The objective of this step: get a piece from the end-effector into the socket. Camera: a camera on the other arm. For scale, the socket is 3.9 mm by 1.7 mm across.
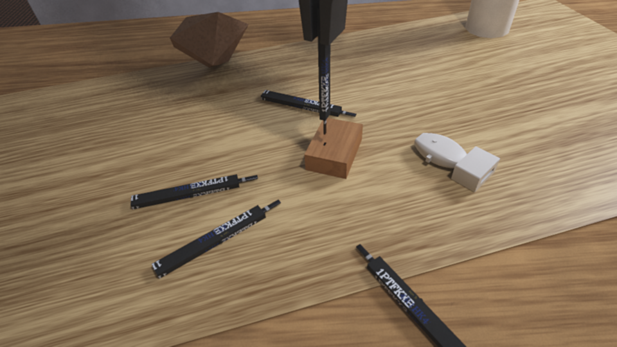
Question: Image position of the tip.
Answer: (325, 133)

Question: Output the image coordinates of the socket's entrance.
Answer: (324, 143)

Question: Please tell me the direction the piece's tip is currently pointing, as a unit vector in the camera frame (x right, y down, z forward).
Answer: [0.03, 0.75, 0.66]

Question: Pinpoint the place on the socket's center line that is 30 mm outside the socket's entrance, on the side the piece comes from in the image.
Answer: (323, 109)

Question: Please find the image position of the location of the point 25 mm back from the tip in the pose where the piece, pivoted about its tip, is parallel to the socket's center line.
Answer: (324, 103)

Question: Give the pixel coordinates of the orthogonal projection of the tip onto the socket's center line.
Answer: (324, 134)

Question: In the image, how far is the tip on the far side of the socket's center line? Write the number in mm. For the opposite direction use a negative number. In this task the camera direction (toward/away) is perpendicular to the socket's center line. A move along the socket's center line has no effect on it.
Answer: 1.0

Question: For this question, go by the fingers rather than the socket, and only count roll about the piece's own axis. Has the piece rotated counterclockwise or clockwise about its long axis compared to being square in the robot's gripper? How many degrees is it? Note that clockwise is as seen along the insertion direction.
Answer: Can't tell exactly from this view: somewhere between 46.0° clockwise and 22.0° counterclockwise. A closer look or another angle would help.

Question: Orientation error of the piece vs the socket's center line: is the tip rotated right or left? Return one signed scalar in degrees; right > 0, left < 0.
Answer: -0.6

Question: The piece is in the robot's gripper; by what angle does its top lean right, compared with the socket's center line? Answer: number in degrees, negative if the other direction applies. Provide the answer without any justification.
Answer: 0.6

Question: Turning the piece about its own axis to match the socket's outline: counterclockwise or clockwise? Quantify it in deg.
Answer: Unclear from this view: probably between 27.0° clockwise and 41.0° counterclockwise. I'd look again from closer, or from another side.

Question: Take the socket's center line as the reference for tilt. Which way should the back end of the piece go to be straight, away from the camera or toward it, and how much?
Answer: Toward the camera, 4.0 degrees.

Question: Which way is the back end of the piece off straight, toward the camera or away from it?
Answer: Away from the camera, by 4.0°.

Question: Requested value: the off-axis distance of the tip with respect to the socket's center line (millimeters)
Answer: 1.1
